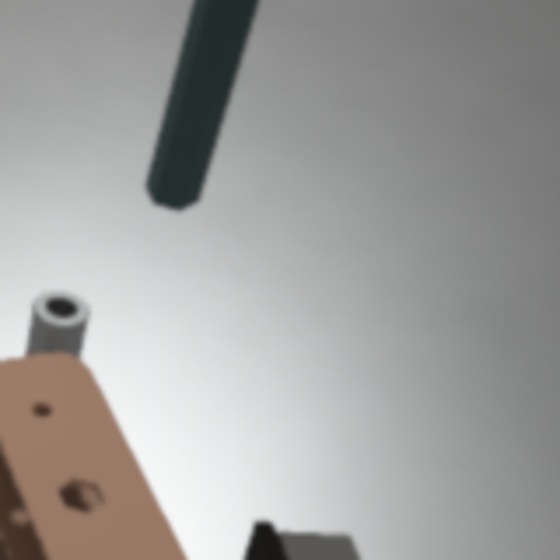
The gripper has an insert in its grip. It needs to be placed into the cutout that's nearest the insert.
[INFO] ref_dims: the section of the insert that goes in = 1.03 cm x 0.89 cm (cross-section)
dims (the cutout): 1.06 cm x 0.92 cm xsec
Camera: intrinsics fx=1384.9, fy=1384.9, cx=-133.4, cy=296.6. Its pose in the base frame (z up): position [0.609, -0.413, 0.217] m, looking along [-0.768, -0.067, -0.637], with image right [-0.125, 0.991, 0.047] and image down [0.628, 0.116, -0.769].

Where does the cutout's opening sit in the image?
[81, 495]

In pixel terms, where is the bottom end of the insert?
[170, 197]

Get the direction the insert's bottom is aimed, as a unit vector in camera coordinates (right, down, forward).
[-0.08, 0.75, 0.66]

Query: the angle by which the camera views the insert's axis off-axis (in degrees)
55

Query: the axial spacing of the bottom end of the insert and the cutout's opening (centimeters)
7.95

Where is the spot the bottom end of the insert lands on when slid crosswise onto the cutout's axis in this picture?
[144, 200]

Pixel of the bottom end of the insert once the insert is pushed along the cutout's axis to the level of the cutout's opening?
[103, 491]

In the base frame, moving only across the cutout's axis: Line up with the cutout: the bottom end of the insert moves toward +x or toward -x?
+x

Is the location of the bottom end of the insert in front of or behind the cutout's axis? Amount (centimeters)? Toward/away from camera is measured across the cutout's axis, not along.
0.27 cm behind

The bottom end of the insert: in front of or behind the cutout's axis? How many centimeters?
0.27 cm behind

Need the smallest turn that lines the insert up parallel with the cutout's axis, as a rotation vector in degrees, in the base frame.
[2, -1, 0]

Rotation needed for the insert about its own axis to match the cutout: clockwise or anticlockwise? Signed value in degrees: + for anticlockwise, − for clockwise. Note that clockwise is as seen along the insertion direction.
4

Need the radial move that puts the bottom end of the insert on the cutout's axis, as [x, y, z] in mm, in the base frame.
[1.9, -4.9, 0.0]

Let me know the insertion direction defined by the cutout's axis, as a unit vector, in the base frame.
[0.00, 0.00, -1.00]

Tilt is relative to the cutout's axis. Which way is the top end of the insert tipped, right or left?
It's tipped right.

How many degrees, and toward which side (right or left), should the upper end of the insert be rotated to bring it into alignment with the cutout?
2° to the left

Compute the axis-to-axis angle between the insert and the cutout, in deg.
2
